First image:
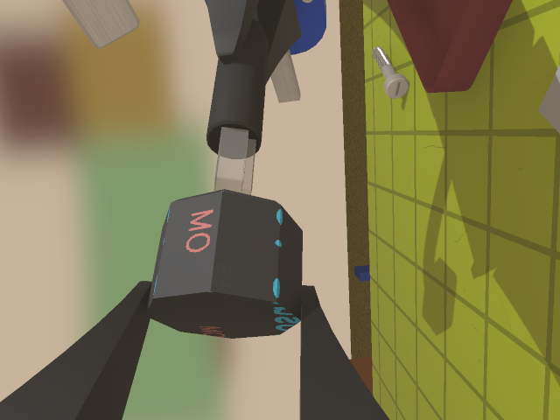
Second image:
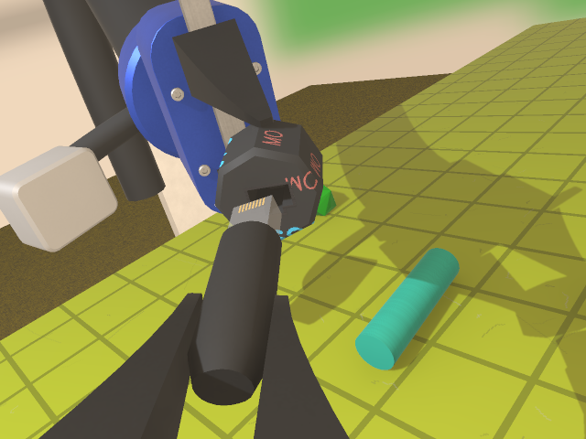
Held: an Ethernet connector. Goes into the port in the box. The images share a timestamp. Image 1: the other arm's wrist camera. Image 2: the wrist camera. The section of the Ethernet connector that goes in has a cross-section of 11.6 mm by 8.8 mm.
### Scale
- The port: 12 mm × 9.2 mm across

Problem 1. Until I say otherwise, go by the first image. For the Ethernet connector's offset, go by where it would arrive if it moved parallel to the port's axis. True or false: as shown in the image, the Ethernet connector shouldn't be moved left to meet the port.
True
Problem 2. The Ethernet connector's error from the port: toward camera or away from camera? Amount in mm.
Toward camera, 2.5 mm.
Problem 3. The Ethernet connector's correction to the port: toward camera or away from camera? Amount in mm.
Away from camera, 2.5 mm.
